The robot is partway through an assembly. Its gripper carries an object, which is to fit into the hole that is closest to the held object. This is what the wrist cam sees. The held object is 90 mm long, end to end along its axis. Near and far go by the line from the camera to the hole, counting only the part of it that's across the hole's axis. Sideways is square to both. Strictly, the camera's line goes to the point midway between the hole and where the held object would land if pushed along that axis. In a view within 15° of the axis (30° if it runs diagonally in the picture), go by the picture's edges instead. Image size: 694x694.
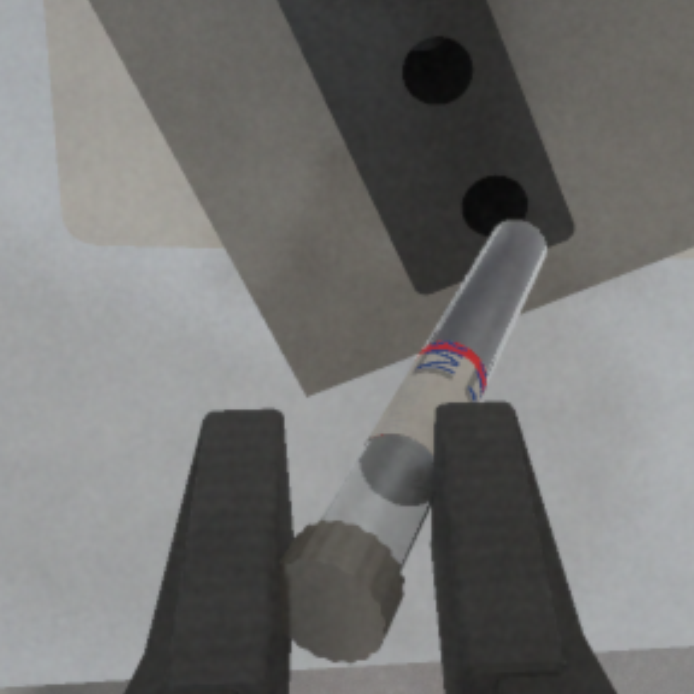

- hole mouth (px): (494, 206)
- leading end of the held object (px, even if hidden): (519, 244)
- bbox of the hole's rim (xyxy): [461, 175, 528, 236]
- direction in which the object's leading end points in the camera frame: [0.34, -0.35, 0.87]
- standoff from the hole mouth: 19.1 mm
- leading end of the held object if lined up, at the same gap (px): (509, 249)
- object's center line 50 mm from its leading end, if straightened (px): (581, 409)
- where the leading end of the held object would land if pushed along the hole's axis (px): (503, 201)
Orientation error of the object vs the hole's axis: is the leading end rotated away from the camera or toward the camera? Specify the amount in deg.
away, 8.3°
